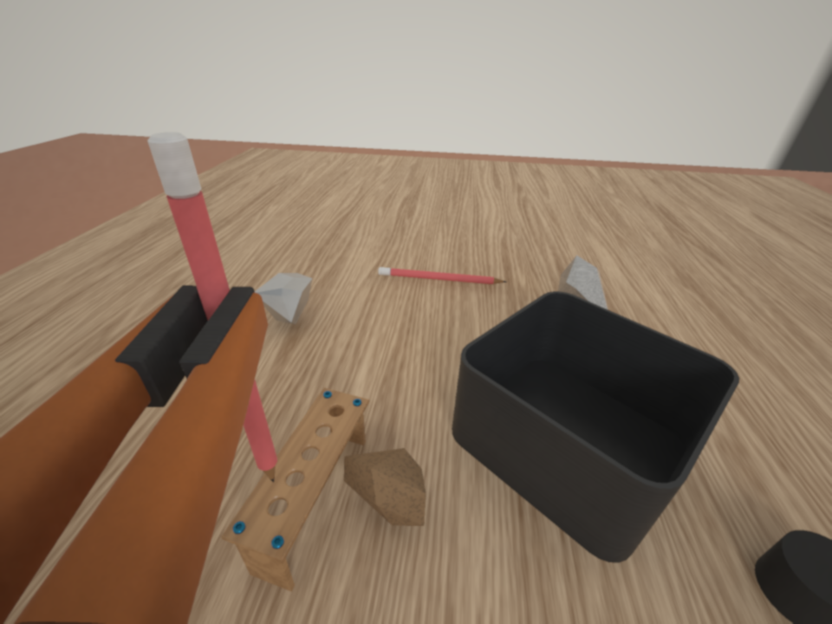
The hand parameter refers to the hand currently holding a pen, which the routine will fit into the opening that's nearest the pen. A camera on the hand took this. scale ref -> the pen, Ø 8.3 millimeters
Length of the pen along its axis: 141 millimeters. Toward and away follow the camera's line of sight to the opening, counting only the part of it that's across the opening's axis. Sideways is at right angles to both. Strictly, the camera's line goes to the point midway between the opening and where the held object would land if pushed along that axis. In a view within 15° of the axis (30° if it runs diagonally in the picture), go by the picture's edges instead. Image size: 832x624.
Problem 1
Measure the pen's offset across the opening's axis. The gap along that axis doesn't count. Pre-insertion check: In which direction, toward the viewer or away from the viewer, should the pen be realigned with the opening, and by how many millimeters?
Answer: Away from the viewer, 1.1 mm
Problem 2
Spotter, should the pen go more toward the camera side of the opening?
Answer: No
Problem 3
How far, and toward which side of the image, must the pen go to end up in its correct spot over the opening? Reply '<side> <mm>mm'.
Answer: left 1.4mm
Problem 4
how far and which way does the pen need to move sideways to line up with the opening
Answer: 1.4 mm left
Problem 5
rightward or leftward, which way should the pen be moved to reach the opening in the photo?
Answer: leftward
